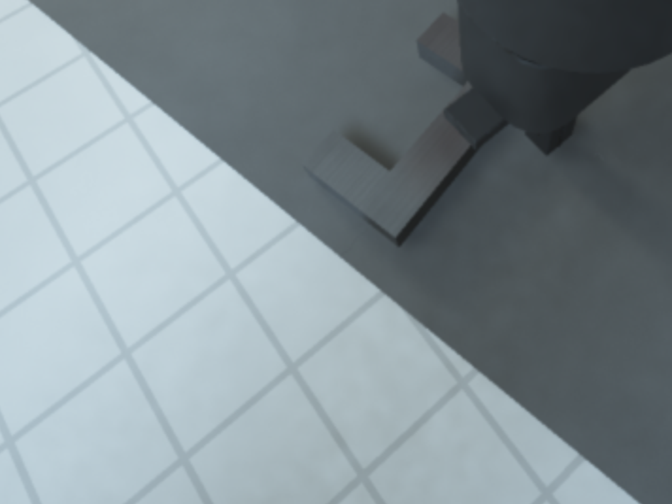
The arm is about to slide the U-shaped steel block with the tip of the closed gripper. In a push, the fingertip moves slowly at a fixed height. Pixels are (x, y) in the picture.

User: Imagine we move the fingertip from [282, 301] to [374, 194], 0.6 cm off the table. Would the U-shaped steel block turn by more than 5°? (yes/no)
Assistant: no
